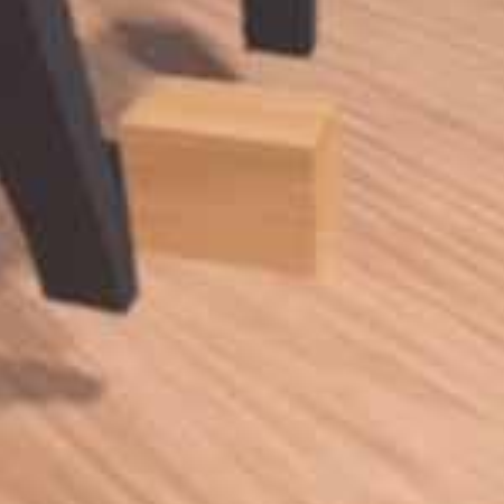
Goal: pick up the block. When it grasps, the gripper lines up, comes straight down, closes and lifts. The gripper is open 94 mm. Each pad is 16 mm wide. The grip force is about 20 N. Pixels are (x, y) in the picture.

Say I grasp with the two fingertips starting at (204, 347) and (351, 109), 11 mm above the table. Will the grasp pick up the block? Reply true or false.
true
